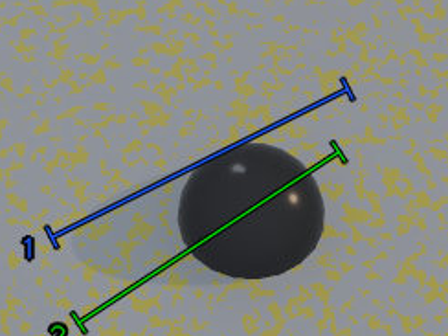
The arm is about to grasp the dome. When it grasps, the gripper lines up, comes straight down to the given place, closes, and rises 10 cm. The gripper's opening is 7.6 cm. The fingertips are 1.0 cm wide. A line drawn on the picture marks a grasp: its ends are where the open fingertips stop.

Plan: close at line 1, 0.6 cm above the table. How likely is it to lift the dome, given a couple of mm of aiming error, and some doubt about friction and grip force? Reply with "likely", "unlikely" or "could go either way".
unlikely
